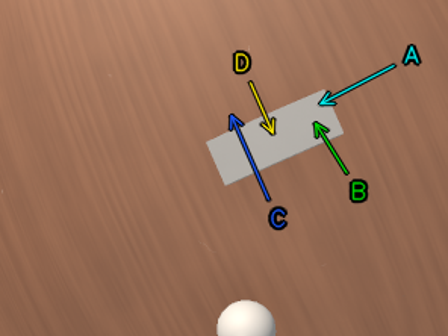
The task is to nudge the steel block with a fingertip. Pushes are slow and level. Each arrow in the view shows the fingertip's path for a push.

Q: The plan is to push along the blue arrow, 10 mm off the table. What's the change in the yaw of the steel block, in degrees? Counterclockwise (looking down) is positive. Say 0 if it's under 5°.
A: -54
